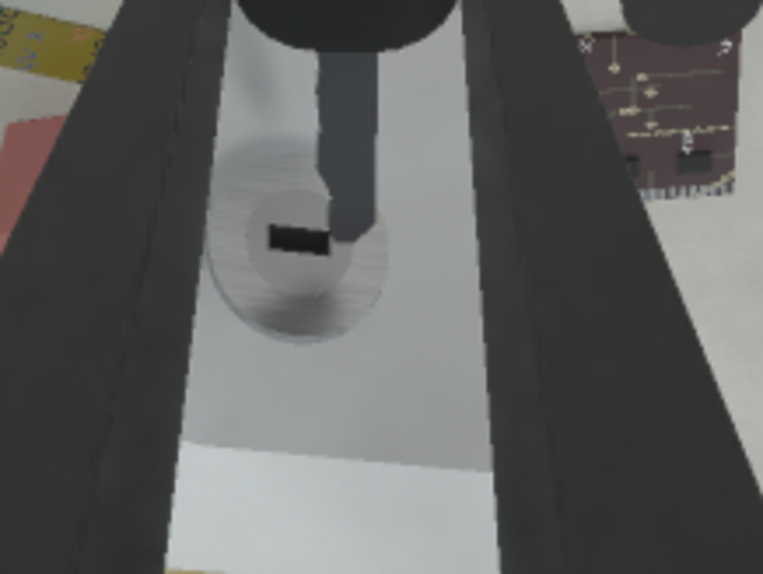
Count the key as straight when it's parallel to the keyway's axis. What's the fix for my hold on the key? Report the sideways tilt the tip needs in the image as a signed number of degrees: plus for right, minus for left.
-15°

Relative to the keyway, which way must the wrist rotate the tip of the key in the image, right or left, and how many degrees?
Left, 15 degrees

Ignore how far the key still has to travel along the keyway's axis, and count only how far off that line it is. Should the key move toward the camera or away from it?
away

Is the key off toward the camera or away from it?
toward

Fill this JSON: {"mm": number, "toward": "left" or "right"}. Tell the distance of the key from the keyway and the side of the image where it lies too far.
{"mm": 4.7, "toward": "right"}

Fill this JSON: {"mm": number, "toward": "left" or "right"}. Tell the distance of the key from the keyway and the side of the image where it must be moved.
{"mm": 4.7, "toward": "left"}

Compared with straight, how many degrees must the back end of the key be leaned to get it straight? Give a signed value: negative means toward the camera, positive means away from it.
-9°
